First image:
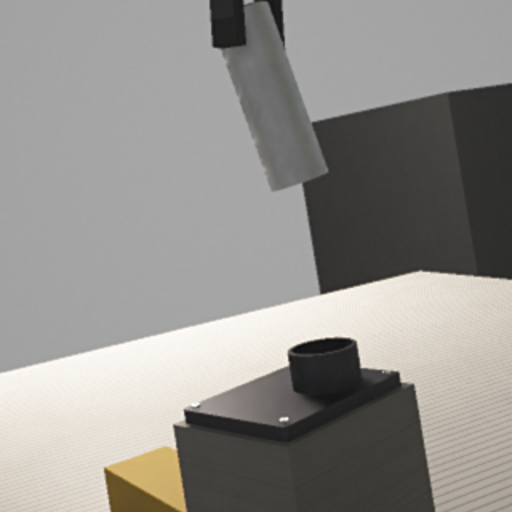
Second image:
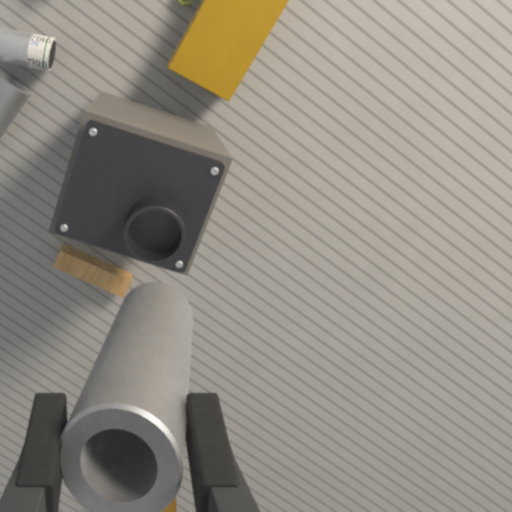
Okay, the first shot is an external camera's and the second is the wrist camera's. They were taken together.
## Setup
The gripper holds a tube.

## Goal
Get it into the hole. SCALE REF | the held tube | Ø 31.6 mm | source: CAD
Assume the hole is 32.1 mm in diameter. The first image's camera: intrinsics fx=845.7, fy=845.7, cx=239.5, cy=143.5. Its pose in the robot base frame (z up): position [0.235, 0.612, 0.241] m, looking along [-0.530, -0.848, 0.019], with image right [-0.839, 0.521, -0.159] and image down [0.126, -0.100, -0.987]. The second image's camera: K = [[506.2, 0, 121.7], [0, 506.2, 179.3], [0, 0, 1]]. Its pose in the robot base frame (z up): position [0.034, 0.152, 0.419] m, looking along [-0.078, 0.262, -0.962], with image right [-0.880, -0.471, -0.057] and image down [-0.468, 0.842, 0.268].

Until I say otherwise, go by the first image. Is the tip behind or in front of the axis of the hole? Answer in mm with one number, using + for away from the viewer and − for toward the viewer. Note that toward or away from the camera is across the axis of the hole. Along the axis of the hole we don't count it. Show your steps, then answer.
The first image: tip at [299, 181], hole at [321, 346]
The second image: tip at [155, 317], hole at [154, 235]
Let g be the gap along the axis, d the offset away from the first image's camera, and s the offset to the right in the first image
s ≈ 2.6 mm
In the first image it looks 84.2 mm out along the axis: 0.97 g + 0.23 d = 84.2
In the second image it looks 0.2 mm across the axis (right is positive): 0.91 d + 0.42 s = 0.2
Solving: g = 87.0 mm, d = -1.0 mm
Final answer: -1.0

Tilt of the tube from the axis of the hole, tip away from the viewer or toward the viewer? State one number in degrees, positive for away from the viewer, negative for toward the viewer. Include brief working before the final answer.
If it were straight, the tube would be seen about 88° from end-on
It's seen about 86° from end-on
Its tail end leans 88 - 86 = 2° toward the viewer, so its tip points away from the viewer
Final answer: 2

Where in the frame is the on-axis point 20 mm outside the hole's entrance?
[315, 308]

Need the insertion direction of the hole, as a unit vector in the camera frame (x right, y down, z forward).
[0.16, 0.99, -0.02]

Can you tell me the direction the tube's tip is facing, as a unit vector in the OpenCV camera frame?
[0.34, 0.94, 0.00]

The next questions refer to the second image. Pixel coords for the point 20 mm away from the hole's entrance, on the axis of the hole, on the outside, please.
[154, 249]

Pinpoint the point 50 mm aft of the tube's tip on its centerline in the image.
[141, 375]

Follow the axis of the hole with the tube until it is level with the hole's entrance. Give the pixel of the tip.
[154, 240]

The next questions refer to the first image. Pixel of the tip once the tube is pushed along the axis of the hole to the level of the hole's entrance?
[326, 345]
